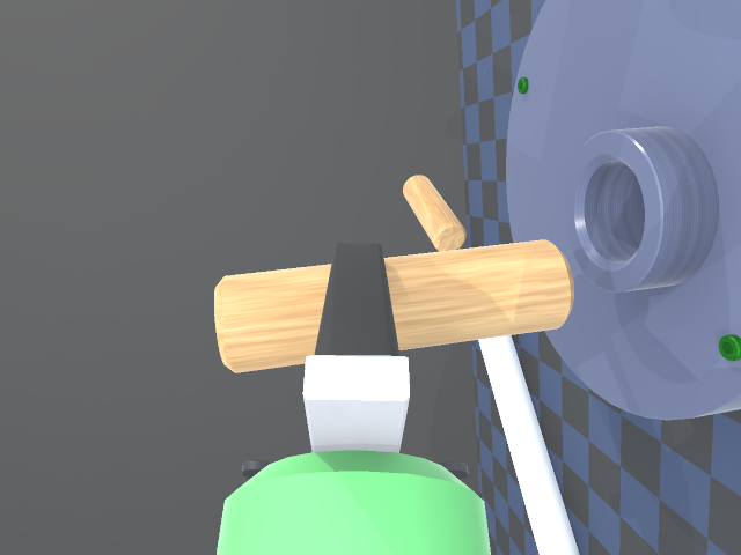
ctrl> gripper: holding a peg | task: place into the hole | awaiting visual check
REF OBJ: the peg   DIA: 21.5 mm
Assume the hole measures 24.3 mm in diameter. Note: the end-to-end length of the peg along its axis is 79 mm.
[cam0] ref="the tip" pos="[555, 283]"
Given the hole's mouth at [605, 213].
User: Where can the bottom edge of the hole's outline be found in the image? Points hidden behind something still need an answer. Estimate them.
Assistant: [611, 263]

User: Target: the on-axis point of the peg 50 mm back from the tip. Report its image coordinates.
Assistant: [349, 309]

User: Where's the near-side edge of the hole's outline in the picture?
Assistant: [638, 206]

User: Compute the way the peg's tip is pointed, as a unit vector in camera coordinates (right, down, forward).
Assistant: [0.98, -0.12, 0.14]

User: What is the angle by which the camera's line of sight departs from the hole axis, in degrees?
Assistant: 56.8 deg

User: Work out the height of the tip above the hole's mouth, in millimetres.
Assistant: 12.8 mm

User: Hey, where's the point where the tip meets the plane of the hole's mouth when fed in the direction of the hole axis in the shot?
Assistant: [603, 277]

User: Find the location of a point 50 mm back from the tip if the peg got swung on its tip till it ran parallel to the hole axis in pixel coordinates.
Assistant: [350, 309]

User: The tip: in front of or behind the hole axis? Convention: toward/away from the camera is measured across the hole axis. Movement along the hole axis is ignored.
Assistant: behind

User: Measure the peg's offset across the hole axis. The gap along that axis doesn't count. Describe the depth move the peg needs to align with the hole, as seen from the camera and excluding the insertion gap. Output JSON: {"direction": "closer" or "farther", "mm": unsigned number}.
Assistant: {"direction": "closer", "mm": 3.7}

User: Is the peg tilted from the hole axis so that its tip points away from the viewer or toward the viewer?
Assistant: toward

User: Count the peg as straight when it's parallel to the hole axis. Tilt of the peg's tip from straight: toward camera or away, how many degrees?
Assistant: Toward, 1.6°

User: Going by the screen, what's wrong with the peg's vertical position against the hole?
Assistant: It's low
